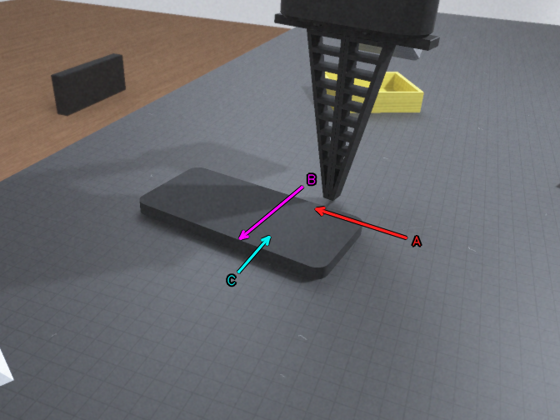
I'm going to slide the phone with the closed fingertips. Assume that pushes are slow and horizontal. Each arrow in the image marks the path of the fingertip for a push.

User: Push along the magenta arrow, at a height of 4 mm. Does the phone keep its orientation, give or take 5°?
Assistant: No.
